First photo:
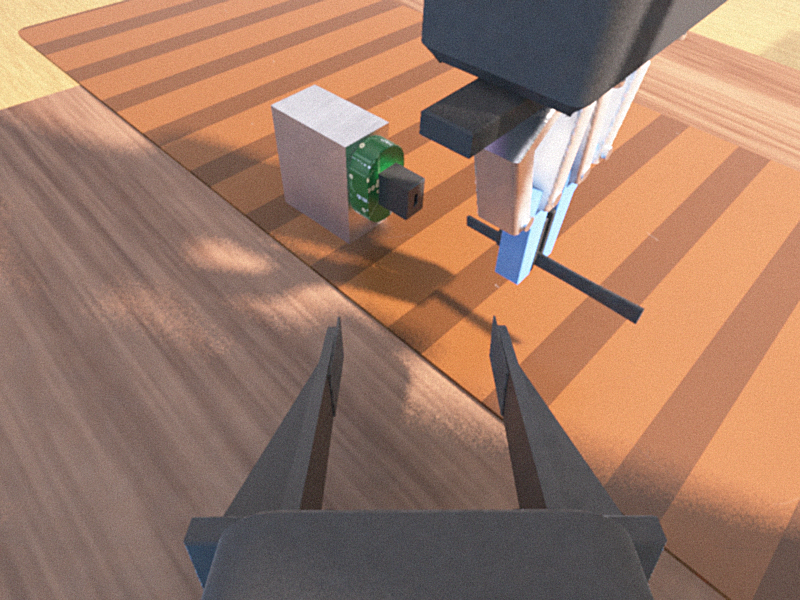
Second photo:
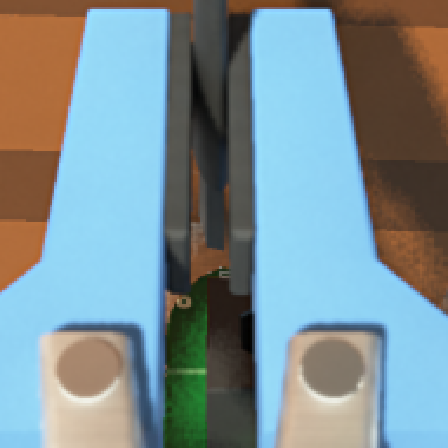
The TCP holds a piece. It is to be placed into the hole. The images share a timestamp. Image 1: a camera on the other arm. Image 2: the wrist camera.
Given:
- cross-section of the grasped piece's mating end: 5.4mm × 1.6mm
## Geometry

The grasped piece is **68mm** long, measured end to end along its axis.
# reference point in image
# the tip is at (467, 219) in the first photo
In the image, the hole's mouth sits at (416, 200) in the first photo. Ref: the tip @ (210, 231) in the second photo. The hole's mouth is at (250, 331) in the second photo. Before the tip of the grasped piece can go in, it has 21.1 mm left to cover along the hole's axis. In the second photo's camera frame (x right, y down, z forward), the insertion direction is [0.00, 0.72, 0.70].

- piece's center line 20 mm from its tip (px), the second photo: (210, 114)
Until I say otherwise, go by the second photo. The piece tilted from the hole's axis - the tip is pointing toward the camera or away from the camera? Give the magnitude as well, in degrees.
0°
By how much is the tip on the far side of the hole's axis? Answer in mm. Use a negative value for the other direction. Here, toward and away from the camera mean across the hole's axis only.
-0.2
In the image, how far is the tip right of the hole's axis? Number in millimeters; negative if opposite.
-4.6
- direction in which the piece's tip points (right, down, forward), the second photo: [0.00, 0.72, 0.70]
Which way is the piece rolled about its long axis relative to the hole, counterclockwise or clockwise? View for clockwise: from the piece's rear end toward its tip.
counterclockwise
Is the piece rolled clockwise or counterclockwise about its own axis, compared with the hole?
counterclockwise
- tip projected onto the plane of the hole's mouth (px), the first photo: (423, 194)
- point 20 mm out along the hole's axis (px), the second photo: (253, 236)
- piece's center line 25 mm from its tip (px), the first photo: (525, 251)
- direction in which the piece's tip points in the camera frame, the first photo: [-0.75, -0.51, 0.41]
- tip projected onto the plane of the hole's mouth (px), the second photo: (210, 331)
